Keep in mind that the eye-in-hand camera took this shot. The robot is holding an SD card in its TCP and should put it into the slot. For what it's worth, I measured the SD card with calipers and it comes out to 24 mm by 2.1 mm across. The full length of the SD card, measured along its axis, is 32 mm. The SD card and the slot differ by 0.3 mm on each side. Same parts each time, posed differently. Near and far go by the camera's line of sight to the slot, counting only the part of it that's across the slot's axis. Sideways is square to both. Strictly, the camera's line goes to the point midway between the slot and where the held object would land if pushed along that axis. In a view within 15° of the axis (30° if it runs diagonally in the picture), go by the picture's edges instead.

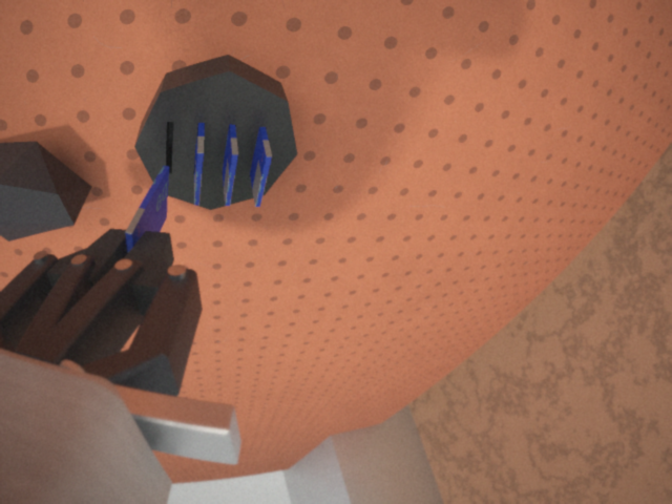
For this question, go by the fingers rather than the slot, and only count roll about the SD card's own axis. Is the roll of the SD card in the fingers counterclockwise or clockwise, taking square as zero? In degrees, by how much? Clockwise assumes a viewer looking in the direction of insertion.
Clockwise, 14°
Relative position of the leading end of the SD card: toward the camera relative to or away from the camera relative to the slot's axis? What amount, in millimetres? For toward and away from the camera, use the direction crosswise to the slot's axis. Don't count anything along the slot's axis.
Away, 5 mm
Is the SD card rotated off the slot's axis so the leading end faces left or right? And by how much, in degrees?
Right, 17°
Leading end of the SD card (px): (165,192)
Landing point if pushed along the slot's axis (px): (168,160)

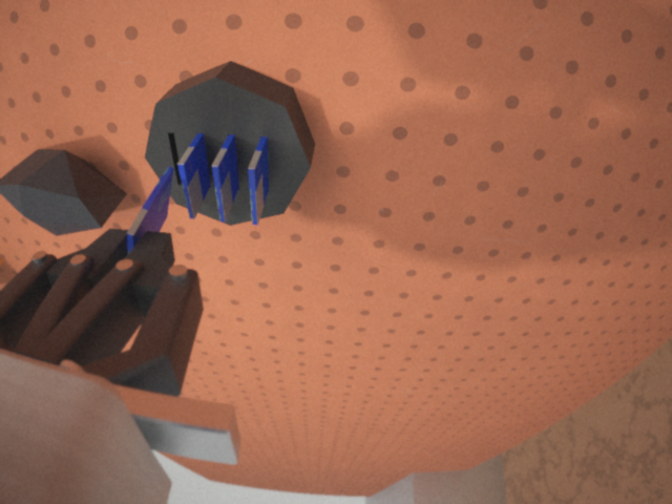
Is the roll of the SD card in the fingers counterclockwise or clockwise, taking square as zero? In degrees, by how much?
Clockwise, 18°
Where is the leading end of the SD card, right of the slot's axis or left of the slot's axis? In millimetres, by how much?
Right, 4 mm
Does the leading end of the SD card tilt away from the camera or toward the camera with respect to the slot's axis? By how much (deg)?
0°
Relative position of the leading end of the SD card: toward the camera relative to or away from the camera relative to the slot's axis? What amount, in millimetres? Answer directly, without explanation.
Away, 1 mm
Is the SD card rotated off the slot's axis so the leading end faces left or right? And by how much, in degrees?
0°
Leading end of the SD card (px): (167,192)
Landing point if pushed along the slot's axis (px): (183,166)
